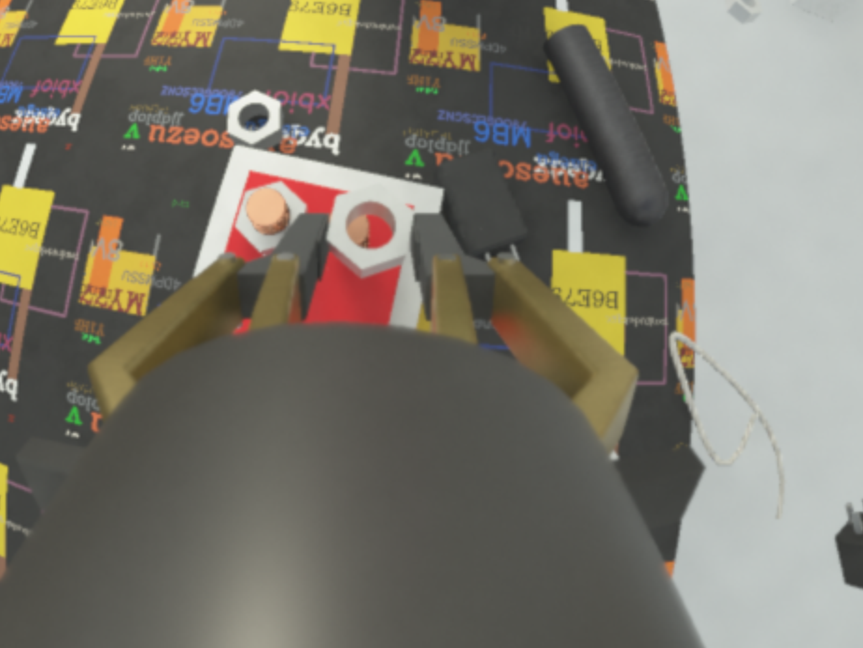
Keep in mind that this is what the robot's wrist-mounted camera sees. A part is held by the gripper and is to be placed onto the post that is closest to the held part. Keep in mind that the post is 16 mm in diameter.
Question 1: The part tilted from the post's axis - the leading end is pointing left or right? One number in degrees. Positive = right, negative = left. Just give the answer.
-2
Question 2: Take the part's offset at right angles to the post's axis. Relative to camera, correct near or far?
Far
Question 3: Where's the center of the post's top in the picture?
[348, 225]
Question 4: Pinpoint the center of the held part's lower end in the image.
[369, 237]
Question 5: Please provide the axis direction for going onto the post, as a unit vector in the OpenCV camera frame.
[-0.03, 0.31, 0.95]
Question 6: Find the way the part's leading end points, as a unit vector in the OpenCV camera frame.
[-0.05, 0.35, 0.94]
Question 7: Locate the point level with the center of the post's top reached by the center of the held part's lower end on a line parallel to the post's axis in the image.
[368, 244]
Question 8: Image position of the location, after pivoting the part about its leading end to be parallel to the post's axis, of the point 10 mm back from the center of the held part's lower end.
[369, 229]
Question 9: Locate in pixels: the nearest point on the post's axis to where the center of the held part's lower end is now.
[347, 216]
